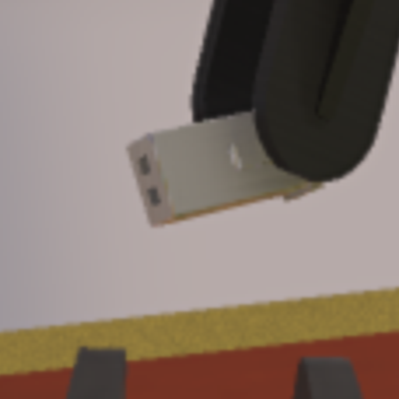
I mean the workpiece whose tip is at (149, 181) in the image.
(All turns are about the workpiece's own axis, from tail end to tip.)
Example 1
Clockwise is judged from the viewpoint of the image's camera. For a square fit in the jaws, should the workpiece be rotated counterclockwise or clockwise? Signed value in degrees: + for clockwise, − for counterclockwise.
+18
